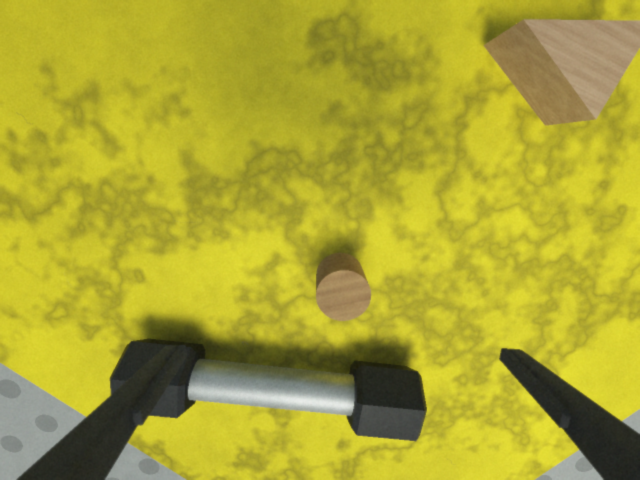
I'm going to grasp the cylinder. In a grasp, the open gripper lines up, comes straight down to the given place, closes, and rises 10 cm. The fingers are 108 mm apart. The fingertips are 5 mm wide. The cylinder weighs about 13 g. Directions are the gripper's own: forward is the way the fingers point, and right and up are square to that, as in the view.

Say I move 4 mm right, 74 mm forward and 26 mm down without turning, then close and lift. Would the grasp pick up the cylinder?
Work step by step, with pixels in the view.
Open fingertips: [248, 311] and [427, 313]
Their height above the table: 18 mm
Way in: clear.
The fingers overlap it by 12 mm from their tips.
They only catch its edge, so the first finger pushes it aside.
Answer: No

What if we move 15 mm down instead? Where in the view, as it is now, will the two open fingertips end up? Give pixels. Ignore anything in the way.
[191, 387] and [491, 390]

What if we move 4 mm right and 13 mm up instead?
[194, 315] and [516, 318]
